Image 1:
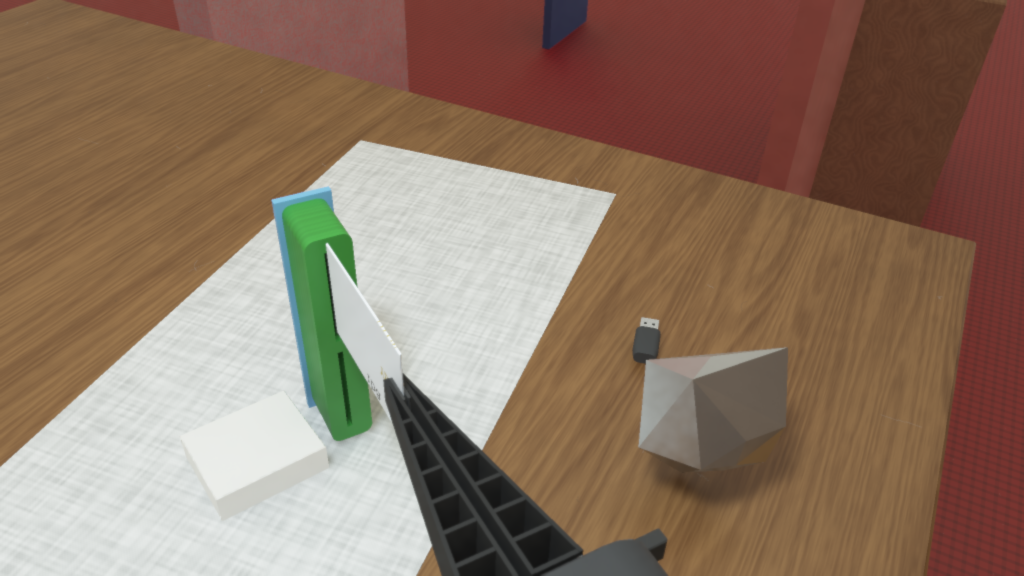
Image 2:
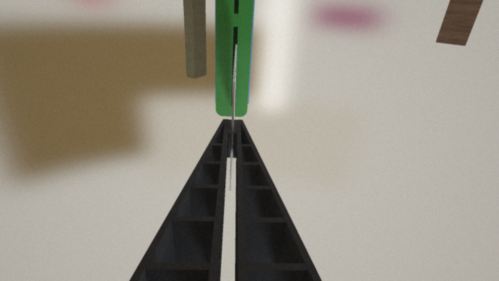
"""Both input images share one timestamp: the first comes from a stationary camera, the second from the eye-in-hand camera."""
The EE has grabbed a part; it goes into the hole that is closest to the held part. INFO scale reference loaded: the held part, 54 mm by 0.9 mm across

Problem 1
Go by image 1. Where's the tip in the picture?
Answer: [332, 289]
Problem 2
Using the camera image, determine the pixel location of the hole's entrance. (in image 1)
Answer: [333, 298]
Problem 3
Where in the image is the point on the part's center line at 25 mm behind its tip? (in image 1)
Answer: [351, 318]
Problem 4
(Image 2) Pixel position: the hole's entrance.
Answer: [234, 69]
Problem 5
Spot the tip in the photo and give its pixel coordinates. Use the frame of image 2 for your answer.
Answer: [235, 84]
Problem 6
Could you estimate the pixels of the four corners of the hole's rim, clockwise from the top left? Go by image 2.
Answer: [233, 26], [237, 26], [235, 106], [231, 106]
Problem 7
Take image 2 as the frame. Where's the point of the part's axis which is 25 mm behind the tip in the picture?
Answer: [234, 95]
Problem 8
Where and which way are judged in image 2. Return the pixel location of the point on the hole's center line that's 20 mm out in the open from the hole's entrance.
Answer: [234, 76]
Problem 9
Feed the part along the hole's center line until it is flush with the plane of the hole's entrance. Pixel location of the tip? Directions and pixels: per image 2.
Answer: [235, 82]
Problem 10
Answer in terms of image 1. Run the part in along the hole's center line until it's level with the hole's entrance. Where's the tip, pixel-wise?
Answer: [329, 284]
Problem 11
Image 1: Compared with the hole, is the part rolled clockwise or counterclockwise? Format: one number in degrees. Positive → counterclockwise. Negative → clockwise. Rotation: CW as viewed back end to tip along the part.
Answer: 0.0
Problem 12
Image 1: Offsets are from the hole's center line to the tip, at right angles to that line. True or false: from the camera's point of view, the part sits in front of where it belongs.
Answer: True
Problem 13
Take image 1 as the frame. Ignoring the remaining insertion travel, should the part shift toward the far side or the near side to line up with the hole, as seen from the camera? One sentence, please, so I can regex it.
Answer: It should shift toward the far side.
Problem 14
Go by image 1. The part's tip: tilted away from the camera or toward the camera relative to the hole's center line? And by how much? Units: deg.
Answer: Toward, 0.1°
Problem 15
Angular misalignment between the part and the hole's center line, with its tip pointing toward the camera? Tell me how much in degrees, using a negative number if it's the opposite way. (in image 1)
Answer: 0.1
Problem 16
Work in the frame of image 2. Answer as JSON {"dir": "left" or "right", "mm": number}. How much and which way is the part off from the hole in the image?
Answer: {"dir": "right", "mm": 0.8}
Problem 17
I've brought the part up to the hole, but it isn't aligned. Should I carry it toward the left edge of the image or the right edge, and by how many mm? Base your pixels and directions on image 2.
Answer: The left edge, 0.8 mm
